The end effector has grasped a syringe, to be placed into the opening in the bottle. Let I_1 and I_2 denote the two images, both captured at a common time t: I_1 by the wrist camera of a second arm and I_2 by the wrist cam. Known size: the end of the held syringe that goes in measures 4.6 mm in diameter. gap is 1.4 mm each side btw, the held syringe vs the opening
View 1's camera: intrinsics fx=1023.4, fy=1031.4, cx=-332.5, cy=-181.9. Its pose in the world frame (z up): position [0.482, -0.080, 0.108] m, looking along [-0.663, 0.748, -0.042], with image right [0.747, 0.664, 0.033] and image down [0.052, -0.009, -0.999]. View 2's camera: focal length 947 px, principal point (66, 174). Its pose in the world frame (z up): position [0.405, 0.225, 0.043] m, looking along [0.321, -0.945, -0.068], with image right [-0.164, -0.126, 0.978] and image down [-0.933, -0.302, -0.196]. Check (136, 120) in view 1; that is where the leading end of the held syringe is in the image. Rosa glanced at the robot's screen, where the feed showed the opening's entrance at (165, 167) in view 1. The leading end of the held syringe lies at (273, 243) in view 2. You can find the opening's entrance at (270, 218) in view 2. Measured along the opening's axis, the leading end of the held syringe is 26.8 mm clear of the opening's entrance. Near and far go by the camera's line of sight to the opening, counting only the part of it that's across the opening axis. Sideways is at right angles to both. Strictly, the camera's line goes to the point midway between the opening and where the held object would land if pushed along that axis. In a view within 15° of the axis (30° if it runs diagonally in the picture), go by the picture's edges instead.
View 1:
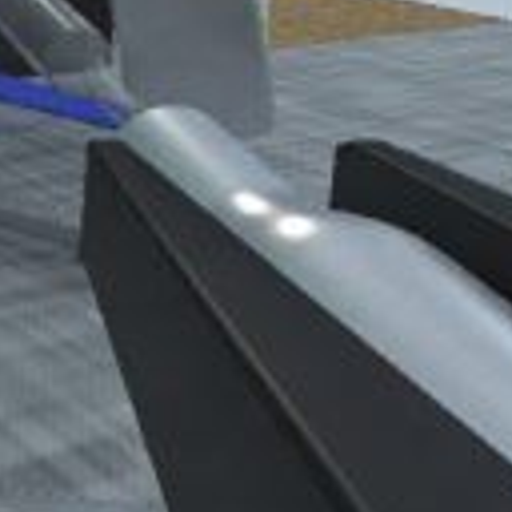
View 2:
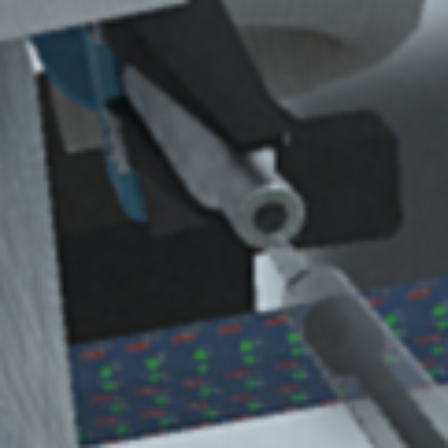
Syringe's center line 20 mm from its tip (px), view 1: (76, 61)
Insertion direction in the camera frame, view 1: [0.00, 0.16, -0.99]
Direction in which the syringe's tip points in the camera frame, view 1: [0.00, 0.16, -0.99]
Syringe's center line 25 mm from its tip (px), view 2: (329, 316)
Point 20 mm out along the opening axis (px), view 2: (306, 263)
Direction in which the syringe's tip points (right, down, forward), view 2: [-0.13, -0.37, 0.92]
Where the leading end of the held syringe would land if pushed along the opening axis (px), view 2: (228, 183)
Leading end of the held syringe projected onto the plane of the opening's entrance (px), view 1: (250, 234)
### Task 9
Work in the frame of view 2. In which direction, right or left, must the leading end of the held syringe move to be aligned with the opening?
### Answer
Right
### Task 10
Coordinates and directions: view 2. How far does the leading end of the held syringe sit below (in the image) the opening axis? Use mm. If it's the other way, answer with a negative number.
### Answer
-8.1
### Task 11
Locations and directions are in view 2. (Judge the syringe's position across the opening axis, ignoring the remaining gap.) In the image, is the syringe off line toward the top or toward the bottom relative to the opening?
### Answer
Toward the top
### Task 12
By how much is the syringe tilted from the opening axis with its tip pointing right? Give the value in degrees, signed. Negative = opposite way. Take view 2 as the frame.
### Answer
0
